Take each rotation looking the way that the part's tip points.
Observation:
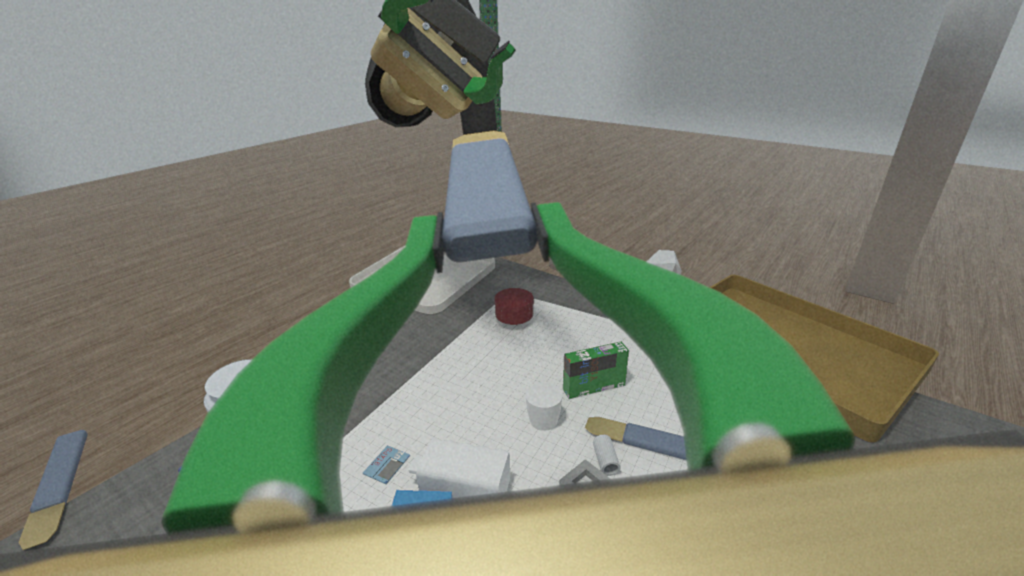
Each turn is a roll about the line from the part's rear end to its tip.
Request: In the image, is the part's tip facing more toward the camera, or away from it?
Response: Away
